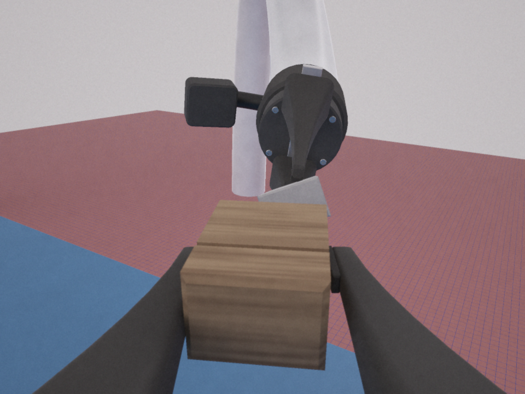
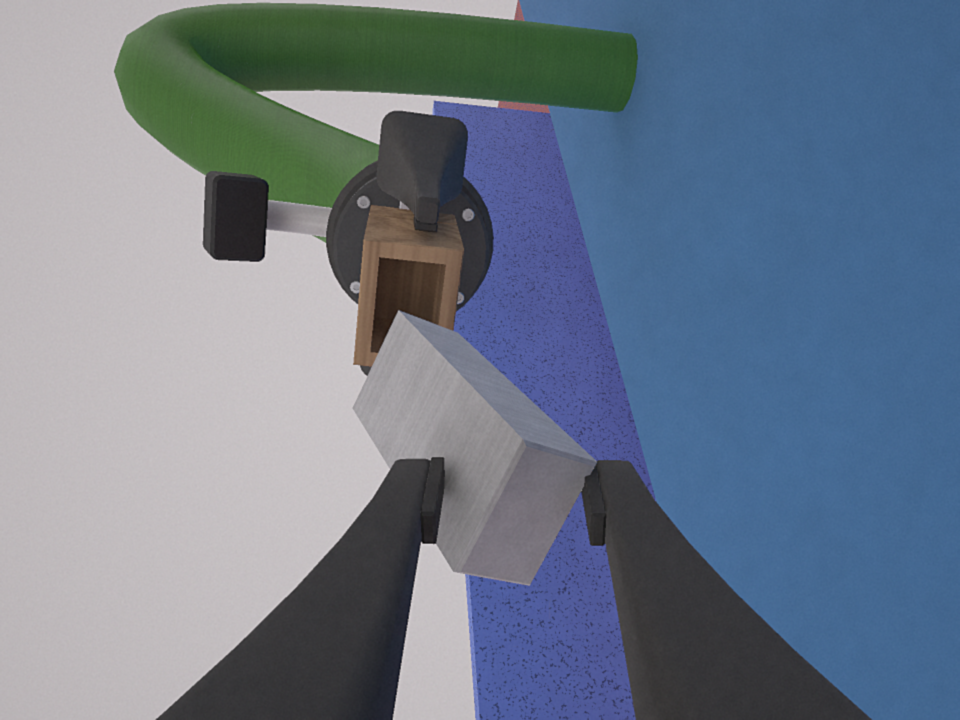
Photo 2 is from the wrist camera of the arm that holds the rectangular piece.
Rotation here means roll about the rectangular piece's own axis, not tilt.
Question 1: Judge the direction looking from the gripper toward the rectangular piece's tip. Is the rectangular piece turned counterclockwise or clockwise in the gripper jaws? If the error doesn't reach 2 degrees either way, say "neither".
clockwise
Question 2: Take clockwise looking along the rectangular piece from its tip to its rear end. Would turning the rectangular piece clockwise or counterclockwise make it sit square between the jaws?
clockwise
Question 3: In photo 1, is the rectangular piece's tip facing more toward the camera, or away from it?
toward
